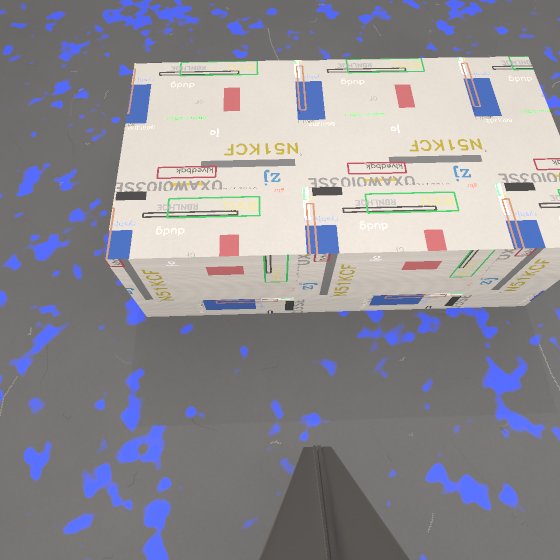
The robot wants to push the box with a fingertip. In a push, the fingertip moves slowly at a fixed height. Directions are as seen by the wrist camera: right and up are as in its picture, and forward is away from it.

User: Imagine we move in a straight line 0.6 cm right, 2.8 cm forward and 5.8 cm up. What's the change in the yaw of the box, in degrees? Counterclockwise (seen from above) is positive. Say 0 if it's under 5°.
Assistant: 0

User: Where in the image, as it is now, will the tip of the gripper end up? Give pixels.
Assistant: (327, 239)

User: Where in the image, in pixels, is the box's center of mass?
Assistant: (335, 188)

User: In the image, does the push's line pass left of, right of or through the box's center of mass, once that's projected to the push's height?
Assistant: Through it
